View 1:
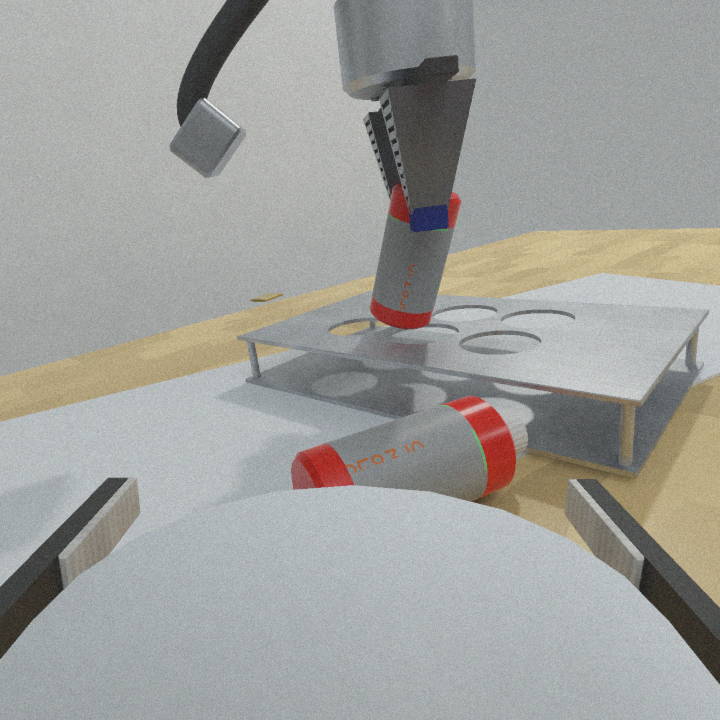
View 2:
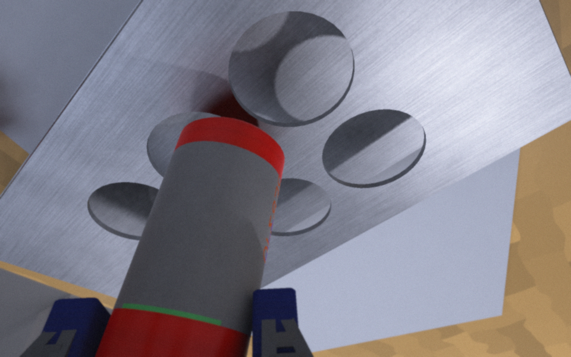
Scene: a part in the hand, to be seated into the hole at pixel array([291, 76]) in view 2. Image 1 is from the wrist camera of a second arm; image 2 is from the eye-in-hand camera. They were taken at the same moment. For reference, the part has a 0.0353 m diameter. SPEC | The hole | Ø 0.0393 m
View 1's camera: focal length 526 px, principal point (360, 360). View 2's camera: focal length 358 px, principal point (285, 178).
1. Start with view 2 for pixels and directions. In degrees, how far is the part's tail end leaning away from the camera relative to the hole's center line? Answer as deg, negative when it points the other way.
16
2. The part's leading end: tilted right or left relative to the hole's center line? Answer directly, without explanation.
Right
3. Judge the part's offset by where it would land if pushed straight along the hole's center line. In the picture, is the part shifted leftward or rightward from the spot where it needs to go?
It's shifted leftward.
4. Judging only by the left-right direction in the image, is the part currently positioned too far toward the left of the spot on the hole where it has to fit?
Yes
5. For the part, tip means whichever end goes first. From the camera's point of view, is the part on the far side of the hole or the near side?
The far side
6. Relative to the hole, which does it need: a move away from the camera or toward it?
toward
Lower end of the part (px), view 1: (399, 316)
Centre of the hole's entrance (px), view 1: (360, 326)
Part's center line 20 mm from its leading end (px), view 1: (406, 284)
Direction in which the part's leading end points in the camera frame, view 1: [-0.17, 0.86, 0.48]
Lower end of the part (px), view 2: (234, 147)
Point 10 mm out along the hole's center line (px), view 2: (294, 93)
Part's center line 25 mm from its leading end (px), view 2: (215, 214)
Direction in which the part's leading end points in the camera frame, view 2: [0.16, -0.85, 0.49]
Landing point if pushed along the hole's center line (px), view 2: (235, 133)
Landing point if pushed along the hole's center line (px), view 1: (400, 329)
